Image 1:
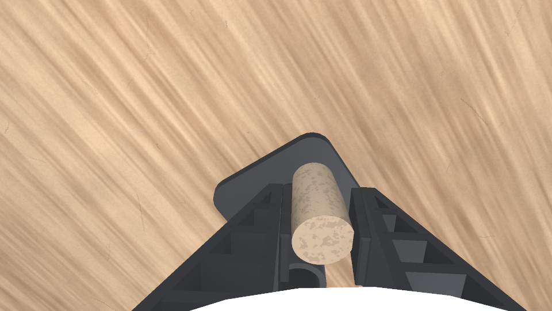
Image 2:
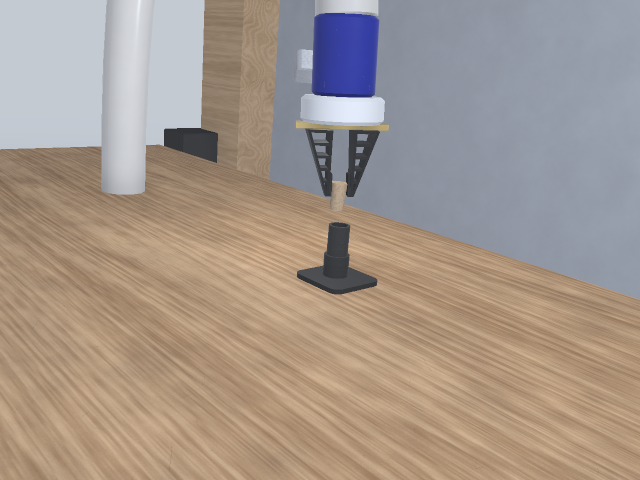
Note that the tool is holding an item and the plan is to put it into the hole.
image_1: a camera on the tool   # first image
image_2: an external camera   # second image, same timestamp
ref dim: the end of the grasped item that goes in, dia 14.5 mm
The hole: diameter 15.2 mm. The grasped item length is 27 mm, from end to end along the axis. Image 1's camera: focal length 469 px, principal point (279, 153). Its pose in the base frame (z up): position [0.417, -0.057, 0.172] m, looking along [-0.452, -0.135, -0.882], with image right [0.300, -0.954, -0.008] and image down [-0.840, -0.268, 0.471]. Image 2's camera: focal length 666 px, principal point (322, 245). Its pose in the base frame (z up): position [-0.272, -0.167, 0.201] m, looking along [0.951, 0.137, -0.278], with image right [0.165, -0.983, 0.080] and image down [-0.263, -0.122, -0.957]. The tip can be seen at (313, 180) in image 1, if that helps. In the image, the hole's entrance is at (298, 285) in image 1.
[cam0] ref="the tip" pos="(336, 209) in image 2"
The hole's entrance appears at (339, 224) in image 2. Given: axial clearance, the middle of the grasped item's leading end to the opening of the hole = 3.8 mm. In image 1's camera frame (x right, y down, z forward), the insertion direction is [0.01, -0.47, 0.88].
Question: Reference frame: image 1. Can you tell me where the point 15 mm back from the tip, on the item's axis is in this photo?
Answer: (318, 211)
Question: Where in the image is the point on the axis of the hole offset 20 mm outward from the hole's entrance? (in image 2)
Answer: (341, 203)
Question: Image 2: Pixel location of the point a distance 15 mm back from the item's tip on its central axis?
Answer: (338, 194)
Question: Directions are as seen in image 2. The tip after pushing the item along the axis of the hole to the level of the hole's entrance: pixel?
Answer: (335, 213)
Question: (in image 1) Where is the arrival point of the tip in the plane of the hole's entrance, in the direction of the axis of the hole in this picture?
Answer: (312, 173)
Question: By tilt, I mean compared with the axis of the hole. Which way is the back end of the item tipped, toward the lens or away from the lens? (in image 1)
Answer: Away from the lens
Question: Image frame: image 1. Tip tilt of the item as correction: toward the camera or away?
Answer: As correction, the tip should be tilted 2° away from the camera.
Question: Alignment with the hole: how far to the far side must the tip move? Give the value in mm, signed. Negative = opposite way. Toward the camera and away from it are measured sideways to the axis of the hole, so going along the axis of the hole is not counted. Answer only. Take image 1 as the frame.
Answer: +44
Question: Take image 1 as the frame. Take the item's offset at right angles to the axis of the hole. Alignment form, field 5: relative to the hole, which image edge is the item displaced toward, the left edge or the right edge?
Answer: Right edge
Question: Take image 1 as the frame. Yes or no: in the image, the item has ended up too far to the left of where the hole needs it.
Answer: No
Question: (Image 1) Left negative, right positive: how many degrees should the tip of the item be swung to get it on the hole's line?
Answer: 2°
